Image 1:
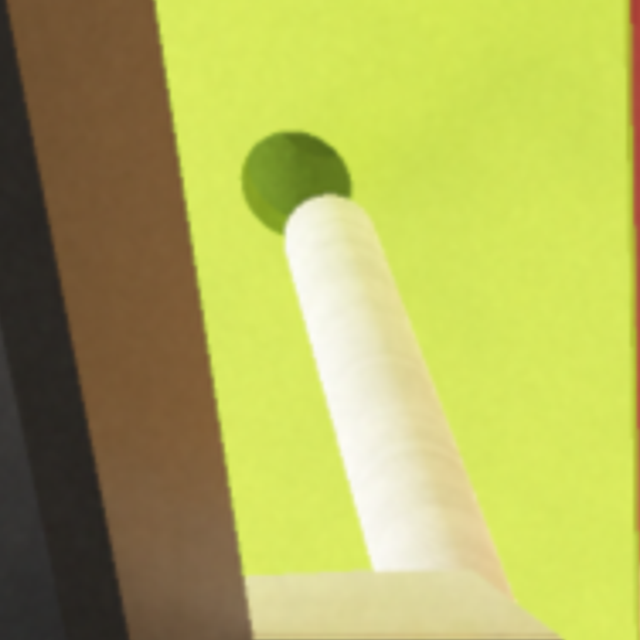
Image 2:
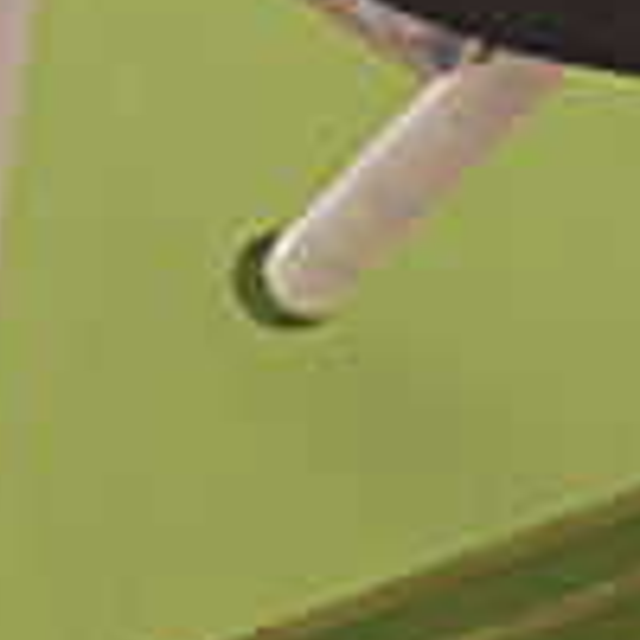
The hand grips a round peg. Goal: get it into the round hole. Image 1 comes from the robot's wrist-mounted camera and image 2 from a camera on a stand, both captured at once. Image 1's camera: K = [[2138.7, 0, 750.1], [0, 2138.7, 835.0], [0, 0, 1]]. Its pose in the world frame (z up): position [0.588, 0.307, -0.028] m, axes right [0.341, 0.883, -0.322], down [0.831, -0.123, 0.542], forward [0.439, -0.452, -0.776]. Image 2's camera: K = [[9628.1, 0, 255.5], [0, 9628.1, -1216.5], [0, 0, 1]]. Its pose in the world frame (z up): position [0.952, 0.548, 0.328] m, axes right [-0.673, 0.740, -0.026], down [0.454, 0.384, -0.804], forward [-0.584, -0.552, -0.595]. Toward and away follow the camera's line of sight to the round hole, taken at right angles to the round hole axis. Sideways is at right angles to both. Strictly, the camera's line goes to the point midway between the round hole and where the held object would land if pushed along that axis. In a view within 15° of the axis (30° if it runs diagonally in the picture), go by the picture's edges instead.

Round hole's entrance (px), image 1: (296, 185)
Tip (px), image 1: (330, 240)
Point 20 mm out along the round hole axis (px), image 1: (260, 292)
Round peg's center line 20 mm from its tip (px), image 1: (368, 355)
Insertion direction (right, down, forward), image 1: [-0.06, -0.58, 0.82]
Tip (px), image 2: (309, 273)
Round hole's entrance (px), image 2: (285, 280)
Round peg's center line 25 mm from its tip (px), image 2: (394, 186)
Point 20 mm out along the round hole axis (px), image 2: (327, 158)
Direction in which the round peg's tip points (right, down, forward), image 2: [-0.22, 0.37, 0.90]
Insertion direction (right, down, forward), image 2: [-0.14, 0.55, 0.83]
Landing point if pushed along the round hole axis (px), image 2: (291, 323)
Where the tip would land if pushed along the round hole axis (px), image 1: (342, 198)

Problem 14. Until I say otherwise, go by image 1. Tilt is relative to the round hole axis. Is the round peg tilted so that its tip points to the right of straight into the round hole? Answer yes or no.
no

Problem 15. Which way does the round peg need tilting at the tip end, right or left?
Right
